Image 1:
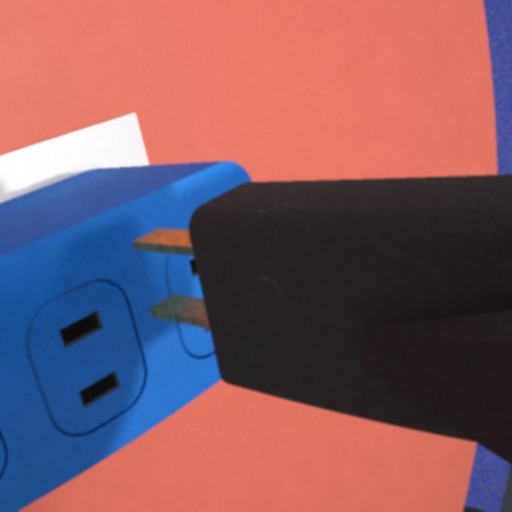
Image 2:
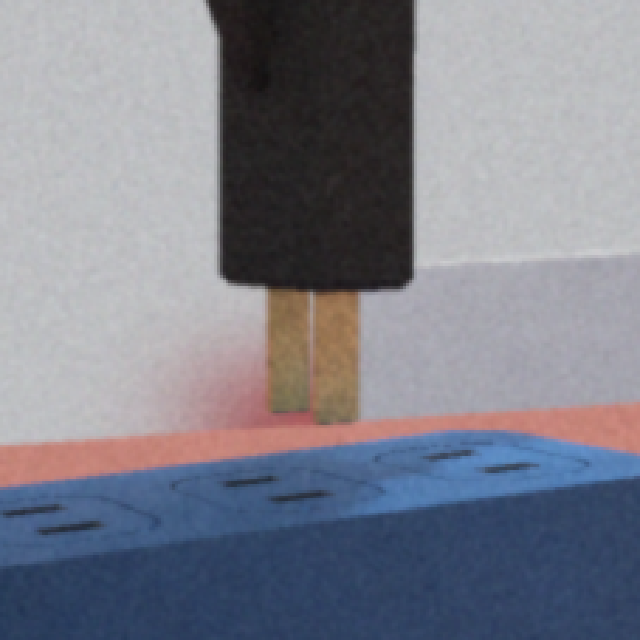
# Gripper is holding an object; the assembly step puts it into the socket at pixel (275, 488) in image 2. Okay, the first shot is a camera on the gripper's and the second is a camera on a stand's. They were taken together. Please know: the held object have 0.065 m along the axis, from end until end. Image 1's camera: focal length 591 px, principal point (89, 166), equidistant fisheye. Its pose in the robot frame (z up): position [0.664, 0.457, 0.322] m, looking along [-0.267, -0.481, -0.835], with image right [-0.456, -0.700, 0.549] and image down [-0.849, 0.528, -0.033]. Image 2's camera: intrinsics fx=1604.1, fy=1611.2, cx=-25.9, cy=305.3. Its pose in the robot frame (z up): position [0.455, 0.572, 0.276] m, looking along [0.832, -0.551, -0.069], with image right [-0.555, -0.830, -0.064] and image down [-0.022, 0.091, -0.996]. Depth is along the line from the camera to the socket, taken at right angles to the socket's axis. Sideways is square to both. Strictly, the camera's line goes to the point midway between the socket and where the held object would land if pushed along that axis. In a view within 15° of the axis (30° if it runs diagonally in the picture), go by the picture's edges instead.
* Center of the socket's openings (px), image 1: (91, 359)
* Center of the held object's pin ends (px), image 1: (153, 272)
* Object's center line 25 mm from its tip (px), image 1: (268, 287)
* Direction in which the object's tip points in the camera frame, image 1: [-0.59, 0.04, 0.80]
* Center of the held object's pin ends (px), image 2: (311, 417)
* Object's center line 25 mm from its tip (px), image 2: (312, 238)
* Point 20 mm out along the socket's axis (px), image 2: (267, 335)
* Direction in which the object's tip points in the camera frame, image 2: [0.01, 1.00, 0.06]
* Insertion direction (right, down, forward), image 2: [0.06, 1.00, 0.07]
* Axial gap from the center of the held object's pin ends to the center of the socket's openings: 7 mm
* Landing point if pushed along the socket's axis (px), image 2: (313, 463)
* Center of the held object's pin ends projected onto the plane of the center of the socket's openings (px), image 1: (130, 268)

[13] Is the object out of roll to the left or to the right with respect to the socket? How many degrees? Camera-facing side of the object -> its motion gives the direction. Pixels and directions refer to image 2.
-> 0 degrees

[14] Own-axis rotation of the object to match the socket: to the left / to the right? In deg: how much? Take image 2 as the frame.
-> 0 degrees

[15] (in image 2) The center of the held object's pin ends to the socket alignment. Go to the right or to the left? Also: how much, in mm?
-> 5 mm left

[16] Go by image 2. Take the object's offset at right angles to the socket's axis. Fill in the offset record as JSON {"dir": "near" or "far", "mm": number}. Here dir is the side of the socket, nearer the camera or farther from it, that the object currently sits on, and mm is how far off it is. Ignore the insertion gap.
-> {"dir": "far", "mm": 17}

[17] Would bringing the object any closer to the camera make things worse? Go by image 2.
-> No

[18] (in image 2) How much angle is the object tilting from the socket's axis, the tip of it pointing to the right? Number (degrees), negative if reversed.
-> -3

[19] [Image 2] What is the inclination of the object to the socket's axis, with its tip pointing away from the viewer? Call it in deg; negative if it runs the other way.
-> -1

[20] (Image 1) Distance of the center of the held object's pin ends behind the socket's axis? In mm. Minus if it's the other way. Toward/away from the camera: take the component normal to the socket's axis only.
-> 3

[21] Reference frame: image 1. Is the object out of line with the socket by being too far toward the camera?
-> No
